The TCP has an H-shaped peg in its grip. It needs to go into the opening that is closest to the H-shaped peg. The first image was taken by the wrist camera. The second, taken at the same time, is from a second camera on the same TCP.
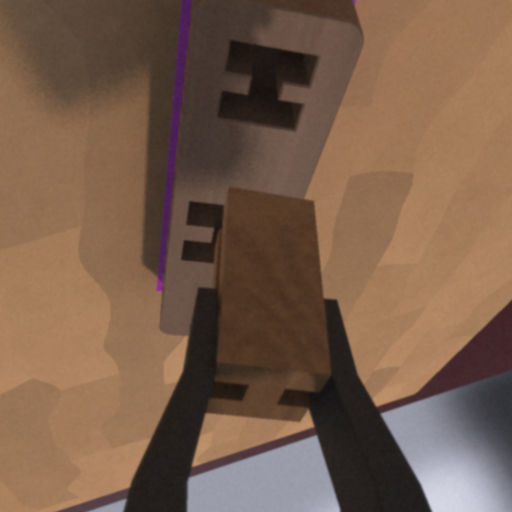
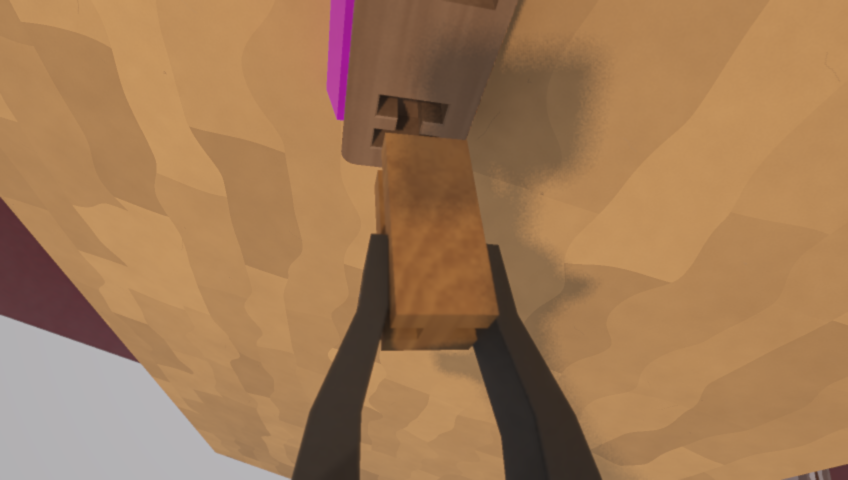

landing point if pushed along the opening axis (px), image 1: (256, 140)
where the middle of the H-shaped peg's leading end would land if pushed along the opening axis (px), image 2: (414, 85)
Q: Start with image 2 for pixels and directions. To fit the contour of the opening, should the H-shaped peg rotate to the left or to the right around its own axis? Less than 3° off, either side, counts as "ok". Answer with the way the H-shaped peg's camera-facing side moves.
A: ok
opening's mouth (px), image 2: (408, 127)
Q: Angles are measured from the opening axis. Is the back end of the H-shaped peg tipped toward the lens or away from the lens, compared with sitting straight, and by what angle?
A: Away from the lens, 3°
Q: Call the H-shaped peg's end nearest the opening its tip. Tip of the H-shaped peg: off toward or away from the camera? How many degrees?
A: Toward, 3°
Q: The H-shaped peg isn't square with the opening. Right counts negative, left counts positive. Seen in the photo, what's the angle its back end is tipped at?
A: -3°
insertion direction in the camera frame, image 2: [-0.04, -0.82, 0.57]
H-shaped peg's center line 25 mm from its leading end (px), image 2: (426, 237)
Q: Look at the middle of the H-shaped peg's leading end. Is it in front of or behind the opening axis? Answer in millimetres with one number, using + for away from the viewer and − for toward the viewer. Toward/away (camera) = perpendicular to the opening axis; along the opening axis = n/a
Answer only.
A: -18
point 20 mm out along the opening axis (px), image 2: (409, 167)
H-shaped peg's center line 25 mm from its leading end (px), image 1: (262, 296)
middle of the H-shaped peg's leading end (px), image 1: (262, 224)
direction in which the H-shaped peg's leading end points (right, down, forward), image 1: [0.00, -0.78, 0.62]
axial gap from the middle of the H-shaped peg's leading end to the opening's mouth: 36 mm
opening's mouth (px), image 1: (265, 89)
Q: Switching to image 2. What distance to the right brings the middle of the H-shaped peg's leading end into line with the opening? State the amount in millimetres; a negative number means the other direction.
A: -3
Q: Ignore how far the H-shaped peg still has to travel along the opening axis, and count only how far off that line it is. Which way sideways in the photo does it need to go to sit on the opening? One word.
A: left
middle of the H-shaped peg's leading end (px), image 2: (418, 164)
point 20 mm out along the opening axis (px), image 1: (269, 134)
